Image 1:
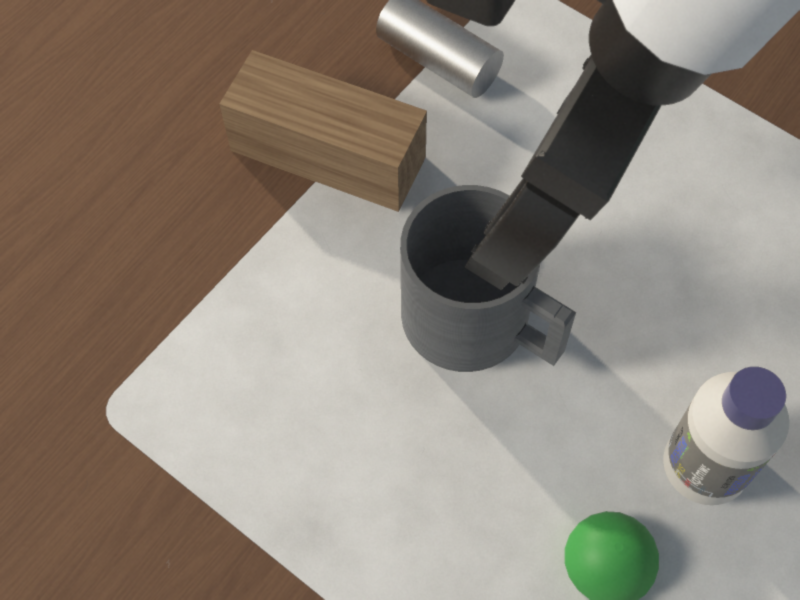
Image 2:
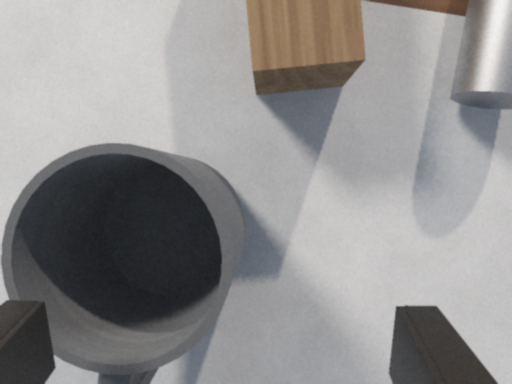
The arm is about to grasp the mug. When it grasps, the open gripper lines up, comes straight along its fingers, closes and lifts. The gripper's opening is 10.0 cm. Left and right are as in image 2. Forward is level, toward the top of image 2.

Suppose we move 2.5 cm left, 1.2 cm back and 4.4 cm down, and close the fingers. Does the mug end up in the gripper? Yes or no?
Yes

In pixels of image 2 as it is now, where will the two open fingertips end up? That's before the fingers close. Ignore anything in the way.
(45, 322) and (295, 325)

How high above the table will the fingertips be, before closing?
6.1 cm

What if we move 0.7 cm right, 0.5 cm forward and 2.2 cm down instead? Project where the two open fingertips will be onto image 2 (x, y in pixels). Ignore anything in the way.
(104, 295) and (395, 299)

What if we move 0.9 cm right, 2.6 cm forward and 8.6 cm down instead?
(156, 218) and (359, 220)

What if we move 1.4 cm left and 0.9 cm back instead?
(5, 363) and (342, 369)

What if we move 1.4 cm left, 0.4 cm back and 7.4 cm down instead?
(101, 285) and (314, 287)

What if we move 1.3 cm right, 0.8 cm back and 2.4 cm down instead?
(122, 332) and (409, 336)

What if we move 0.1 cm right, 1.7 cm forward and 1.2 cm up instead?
(31, 289) and (410, 293)
